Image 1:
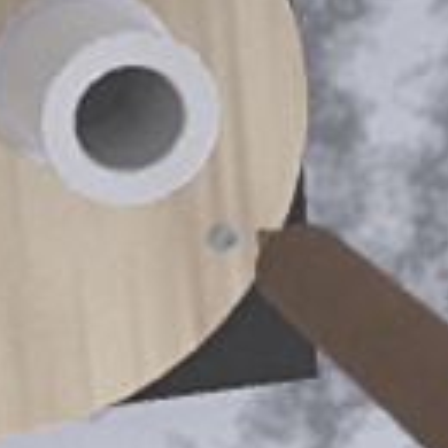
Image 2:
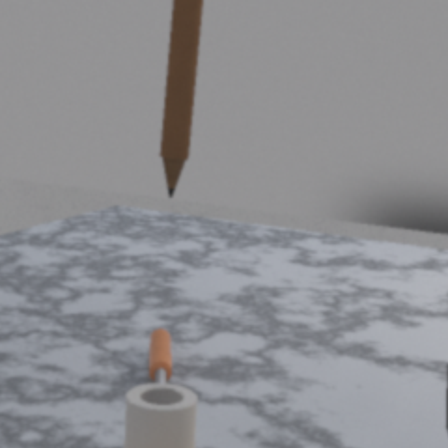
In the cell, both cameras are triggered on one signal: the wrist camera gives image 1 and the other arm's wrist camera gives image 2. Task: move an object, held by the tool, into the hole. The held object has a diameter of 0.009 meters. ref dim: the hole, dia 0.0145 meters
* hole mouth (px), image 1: [129, 119]
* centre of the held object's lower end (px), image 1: [261, 232]
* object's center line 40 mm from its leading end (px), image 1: [405, 357]
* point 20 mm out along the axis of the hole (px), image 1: [162, 147]
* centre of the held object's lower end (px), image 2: [170, 197]
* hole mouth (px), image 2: [161, 395]
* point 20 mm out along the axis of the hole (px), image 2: [164, 339]
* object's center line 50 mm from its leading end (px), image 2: [185, 30]
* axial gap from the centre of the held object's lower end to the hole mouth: 66.4 mm
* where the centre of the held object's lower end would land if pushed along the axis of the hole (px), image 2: [161, 395]
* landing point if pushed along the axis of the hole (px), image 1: [129, 119]

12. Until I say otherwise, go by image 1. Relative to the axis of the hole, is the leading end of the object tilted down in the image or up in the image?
up

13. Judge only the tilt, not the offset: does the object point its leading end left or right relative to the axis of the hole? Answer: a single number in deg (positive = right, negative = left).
-2.7

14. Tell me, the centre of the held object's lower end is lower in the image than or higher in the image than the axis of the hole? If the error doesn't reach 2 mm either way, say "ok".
ok

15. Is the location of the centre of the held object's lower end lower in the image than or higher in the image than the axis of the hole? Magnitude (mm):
lower, 0.1 mm

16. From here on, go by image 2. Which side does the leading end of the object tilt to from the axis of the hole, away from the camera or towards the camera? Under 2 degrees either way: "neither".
towards

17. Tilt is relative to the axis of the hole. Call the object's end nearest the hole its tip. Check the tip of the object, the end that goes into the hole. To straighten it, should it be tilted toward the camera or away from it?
Away from it
